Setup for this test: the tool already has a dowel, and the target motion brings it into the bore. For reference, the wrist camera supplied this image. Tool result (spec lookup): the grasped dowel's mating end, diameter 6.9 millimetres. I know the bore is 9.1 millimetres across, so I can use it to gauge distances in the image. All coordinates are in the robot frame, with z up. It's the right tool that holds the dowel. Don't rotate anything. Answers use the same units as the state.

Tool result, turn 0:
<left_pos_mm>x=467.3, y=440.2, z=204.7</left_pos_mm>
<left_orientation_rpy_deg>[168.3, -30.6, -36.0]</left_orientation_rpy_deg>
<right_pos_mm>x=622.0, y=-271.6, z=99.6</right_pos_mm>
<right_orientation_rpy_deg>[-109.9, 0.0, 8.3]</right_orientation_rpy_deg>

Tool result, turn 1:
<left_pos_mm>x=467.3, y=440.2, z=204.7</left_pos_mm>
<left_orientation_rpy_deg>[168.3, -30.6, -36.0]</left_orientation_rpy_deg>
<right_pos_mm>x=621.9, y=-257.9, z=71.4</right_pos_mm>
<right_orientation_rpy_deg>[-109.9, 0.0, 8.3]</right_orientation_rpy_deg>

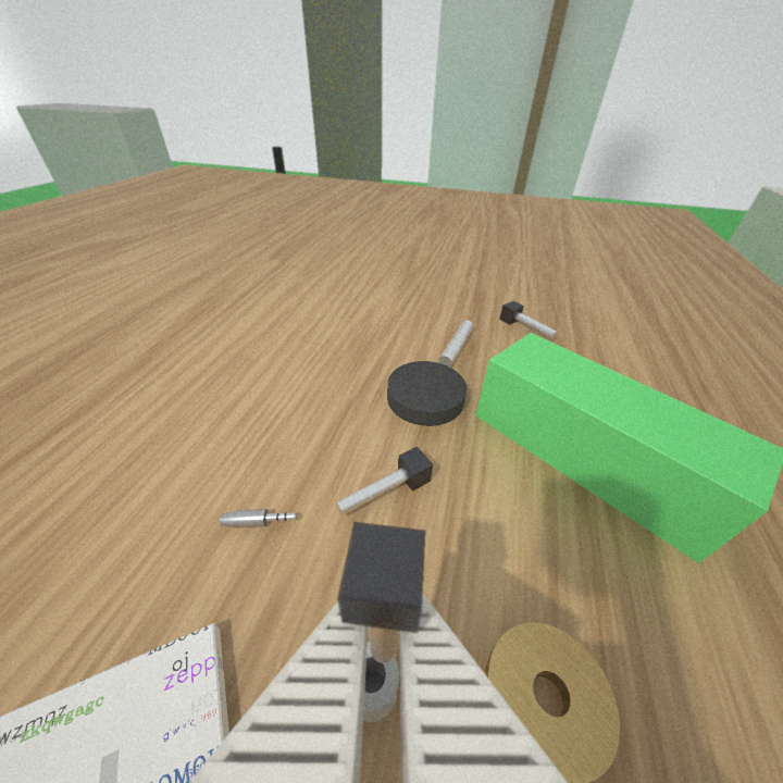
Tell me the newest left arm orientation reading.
[168.3, -30.6, -36.0]
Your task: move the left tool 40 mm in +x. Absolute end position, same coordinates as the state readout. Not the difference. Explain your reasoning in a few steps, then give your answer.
Now at x=467.3, y=440.2, z=204.7
Move by x=40.0, y=0.0, z=0.0
x: 467.3 + 40.0 = 507.3
y: 440.2 + 0.0 = 440.2
z: 204.7 + 0.0 = 204.7
Answer: x=507.3, y=440.2, z=204.7
